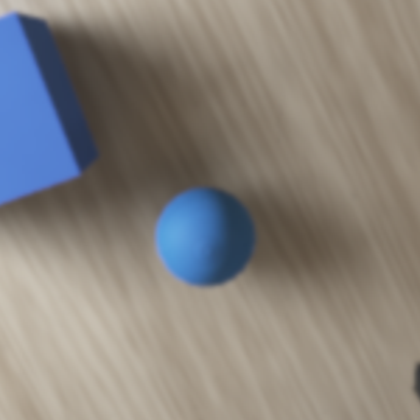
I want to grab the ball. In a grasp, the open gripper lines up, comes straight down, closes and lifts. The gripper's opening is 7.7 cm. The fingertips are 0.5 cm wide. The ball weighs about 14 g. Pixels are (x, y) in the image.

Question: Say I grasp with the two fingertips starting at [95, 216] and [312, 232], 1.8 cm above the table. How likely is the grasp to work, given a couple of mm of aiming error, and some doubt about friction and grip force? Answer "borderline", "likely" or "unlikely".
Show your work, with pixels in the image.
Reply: Way in: clear.
The fingers overlap it by 1.7 cm from their tips.
Width at the pads: 3.4 cm
Once gripped, the pads press on it about 15° from head-on.
Weight: about 14 g
Center of mass: [206, 236], 0.5 cm horizontally from the middle of where it's gripped
The pads can hold that.
Answer: likely
